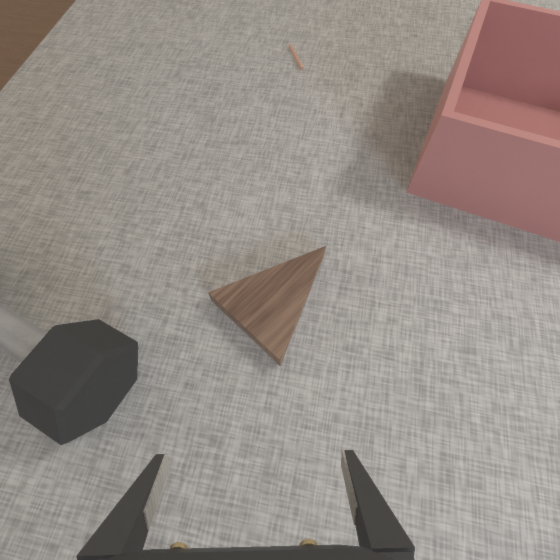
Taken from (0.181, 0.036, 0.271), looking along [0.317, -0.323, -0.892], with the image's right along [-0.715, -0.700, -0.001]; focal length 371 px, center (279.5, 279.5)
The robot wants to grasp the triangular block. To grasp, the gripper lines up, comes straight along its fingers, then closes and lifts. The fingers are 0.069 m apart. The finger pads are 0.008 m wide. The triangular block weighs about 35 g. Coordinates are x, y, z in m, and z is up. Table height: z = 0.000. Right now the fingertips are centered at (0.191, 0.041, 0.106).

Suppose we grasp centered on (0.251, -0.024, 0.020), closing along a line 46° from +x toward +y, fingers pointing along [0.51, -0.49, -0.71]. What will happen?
The fingers miss it, and close on air.
